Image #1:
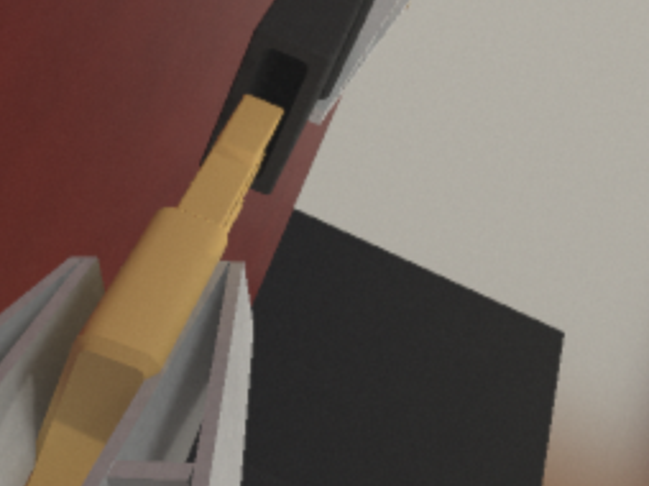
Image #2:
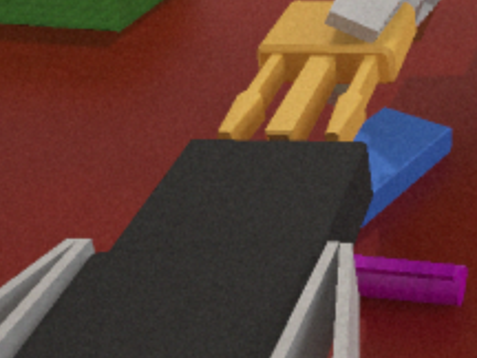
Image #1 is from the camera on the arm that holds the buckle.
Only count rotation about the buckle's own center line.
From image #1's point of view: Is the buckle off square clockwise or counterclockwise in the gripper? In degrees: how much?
clockwise, 26°
